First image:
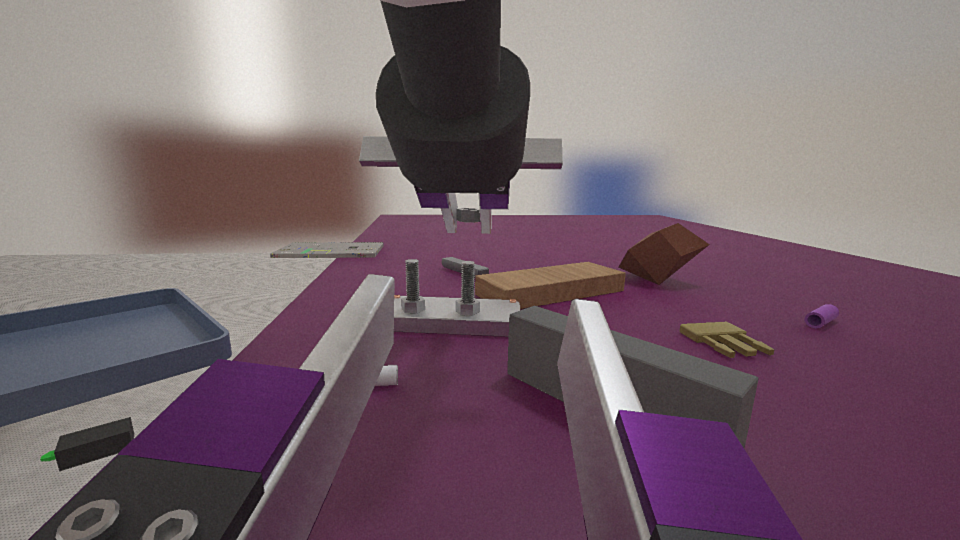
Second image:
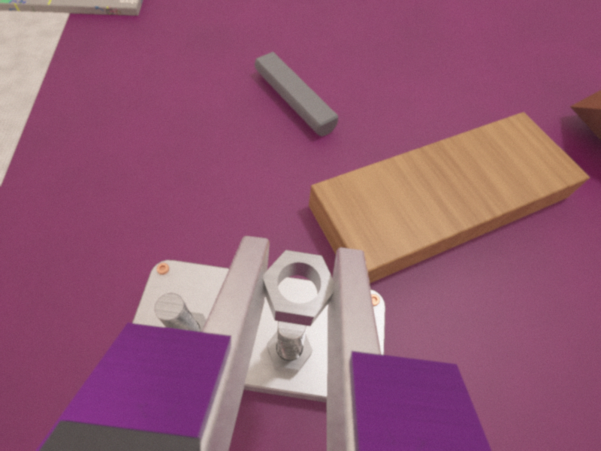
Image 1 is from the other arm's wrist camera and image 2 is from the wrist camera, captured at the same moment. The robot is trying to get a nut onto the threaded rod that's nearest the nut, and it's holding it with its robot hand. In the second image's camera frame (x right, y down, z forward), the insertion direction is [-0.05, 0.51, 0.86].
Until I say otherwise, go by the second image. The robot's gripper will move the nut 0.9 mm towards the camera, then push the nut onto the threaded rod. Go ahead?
Not yet. That move goes the wrong way. Shift the nut 0.9 mm away from the camera. Then slide it straight on.
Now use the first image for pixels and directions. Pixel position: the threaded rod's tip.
[468, 262]
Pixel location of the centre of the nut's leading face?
[468, 221]
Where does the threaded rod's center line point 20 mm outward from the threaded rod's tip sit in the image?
[468, 235]
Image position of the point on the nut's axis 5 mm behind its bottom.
[469, 213]
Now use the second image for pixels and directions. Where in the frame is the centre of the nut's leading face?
[296, 294]
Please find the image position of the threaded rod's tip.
[292, 324]
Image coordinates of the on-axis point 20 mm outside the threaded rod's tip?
[294, 304]
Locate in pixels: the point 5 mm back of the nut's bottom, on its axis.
[298, 287]
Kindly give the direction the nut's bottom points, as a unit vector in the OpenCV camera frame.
[-0.08, 0.51, 0.86]
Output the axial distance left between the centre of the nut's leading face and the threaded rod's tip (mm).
30.4
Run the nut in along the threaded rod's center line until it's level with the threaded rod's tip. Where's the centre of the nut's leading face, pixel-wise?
[292, 327]
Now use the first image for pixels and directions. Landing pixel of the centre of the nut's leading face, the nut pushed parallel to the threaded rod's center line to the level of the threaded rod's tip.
[468, 262]
